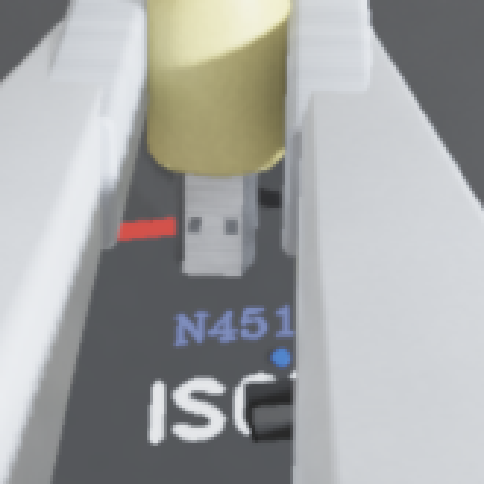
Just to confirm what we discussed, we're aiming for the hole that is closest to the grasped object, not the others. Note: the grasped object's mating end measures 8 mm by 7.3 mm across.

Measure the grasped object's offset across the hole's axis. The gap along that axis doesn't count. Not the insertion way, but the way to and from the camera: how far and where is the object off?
2 mm too far from the camera
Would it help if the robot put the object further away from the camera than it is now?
No
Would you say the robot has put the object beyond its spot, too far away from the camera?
Yes
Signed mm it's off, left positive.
3 mm
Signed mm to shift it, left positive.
-3 mm
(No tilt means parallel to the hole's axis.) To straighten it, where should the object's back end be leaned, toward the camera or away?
It should be leaned toward the camera.
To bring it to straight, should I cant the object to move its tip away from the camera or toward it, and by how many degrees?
Tip away from the camera, 19°
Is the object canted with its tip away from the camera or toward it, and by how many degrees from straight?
Tip toward the camera, 19°
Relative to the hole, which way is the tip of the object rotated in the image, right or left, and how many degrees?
Left, 14 degrees
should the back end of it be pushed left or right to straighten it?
left
